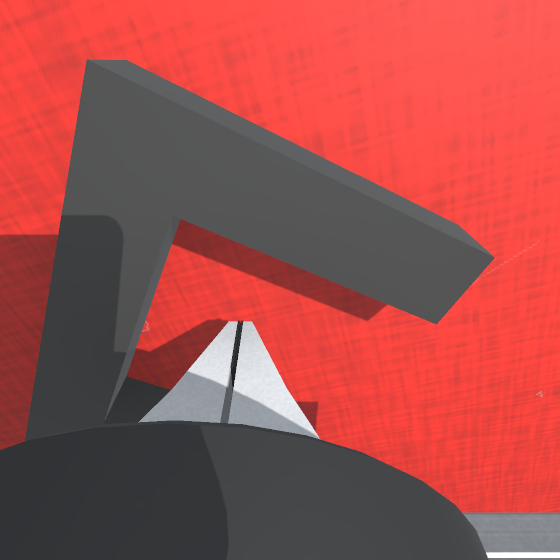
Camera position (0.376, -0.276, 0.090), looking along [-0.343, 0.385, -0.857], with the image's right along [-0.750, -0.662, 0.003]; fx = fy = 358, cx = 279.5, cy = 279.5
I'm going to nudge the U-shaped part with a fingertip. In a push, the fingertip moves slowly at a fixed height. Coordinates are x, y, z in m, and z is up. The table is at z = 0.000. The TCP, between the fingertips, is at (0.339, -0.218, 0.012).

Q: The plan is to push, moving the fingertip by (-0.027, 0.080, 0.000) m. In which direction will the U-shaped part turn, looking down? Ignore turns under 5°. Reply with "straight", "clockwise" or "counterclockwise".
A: clockwise

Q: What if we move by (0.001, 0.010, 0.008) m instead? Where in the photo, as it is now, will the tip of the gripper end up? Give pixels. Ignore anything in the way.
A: (214, 381)

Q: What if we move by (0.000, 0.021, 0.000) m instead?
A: (198, 383)
